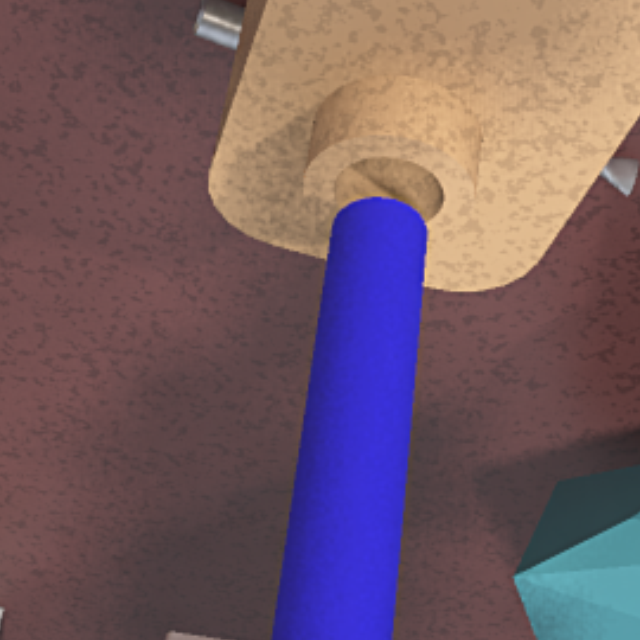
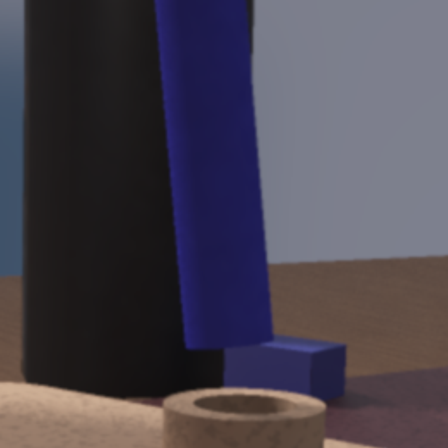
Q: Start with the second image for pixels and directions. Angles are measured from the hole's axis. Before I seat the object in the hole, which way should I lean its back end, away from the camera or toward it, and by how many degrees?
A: Toward the camera, by 4 degrees.
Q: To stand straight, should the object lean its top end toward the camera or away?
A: toward
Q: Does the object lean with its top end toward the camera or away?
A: away
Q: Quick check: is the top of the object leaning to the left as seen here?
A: Yes.
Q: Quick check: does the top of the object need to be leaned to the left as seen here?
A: No.
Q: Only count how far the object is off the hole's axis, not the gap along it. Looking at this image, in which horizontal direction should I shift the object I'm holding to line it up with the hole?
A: To the right.
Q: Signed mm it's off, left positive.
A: 2 mm
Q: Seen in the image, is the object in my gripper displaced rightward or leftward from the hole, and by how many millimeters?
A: Leftward, 2 mm
